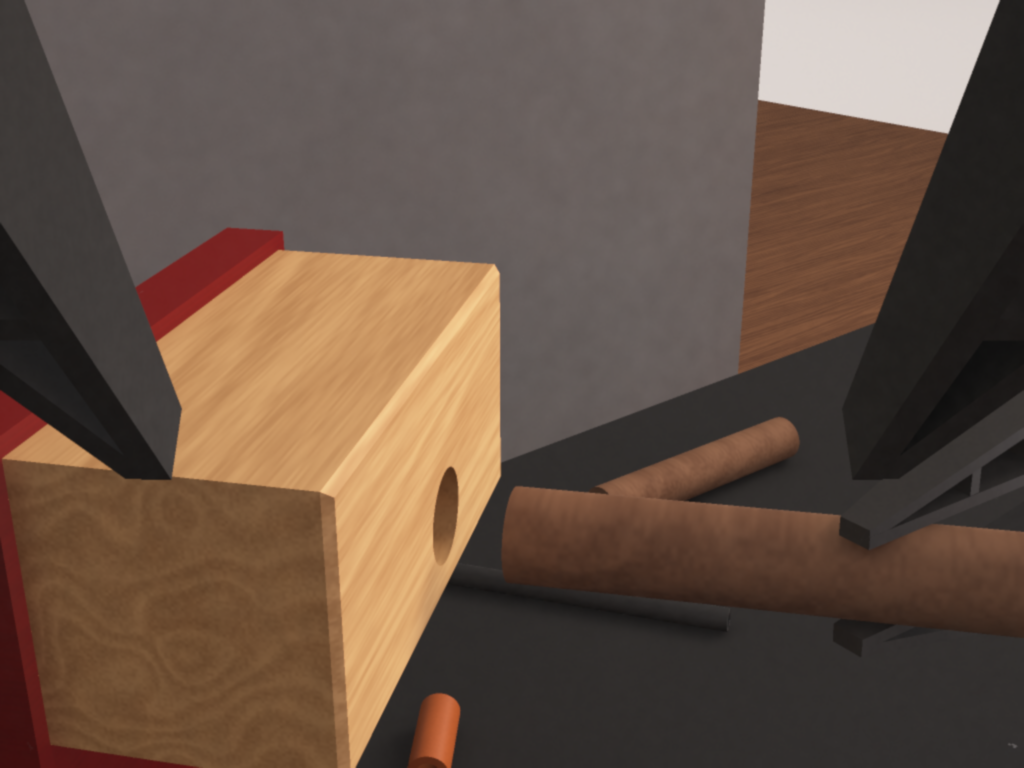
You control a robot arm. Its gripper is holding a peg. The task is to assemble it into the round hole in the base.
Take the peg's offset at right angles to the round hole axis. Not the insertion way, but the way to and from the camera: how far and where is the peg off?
1 mm too far from the camera
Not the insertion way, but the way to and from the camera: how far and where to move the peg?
1 mm closer to the camera
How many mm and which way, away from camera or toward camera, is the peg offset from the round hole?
1 mm away from the camera.
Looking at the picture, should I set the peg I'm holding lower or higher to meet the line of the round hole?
higher
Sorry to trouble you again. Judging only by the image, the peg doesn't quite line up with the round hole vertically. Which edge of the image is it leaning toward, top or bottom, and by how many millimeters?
Bottom, 2 mm
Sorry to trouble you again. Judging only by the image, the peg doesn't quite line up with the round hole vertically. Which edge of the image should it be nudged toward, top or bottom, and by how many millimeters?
Top, 2 mm
